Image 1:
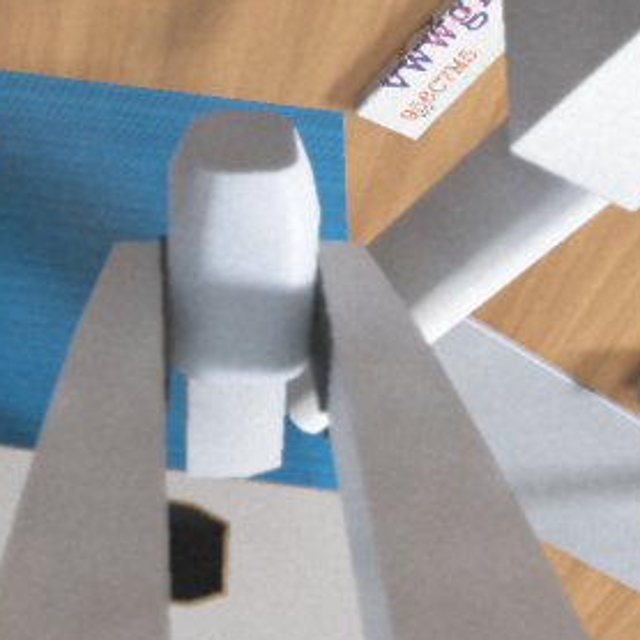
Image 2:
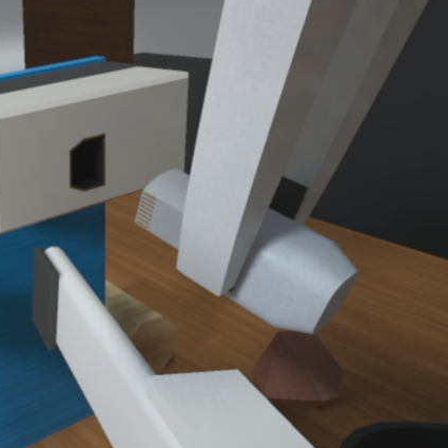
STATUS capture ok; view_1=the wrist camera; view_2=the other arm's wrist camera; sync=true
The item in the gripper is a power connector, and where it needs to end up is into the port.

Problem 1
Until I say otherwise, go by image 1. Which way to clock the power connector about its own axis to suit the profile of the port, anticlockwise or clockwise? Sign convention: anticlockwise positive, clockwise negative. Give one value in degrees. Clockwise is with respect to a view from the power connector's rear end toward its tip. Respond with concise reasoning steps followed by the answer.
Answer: Across its tip, its midline runs from (185, 439) to (276, 440)
Matched to the port, that would run from (185, 437) to (276, 442)
So it's rolled about 3° anticlockwise
So: -3

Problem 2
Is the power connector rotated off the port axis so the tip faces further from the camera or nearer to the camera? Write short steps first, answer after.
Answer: Tip at (230, 439)
30 mm back along its center line: (239, 235)
If it were straight, that would be at (277, 288)
The difference has a component of 49.3 px further from the camera
At about 6.91 px/mm, that's 49.3 / 6.91 = 7.1 mm
Its rear end leans asin(7.1 / 30) = 14° that way, so its tip points nearer to the camera
So: Nearer

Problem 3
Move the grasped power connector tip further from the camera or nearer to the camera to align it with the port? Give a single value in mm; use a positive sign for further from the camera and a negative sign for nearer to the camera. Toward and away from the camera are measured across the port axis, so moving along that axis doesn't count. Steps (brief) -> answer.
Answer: Image 1: tip at (230, 439), port at (180, 551)
Image 2: tip at (152, 198), port at (87, 164)
Let g be the gap along the axis, d the offset away from image 1's camera, and s the offset to the right in image 1
s ≈ 2.0 mm
In image 1 it looks 14.7 mm out along the axis: 0.49 g + 0.87 d - 0.01 s = 14.7
In image 2 it looks 17.2 mm out along the axis: 0.71 g + 0.17 d - 0.69 s = 17.2
Solving: g = 25.6 mm, d = 2.5 mm
So: -2.5

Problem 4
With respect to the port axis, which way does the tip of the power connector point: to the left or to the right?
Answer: Right
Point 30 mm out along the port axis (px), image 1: (215, 431)
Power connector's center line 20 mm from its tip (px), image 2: (229, 242)
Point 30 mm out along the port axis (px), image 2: (175, 193)
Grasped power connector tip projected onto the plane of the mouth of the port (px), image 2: (80, 173)
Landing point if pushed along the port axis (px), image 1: (199, 541)

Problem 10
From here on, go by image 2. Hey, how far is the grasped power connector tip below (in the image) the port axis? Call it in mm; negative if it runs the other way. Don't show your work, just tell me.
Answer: 2.9

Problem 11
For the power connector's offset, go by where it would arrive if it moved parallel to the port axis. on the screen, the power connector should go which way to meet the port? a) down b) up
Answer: b

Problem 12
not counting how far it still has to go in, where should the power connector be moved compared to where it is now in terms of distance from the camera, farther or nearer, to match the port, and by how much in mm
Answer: farther, 1.3 mm

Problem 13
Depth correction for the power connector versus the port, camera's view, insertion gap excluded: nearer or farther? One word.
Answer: farther
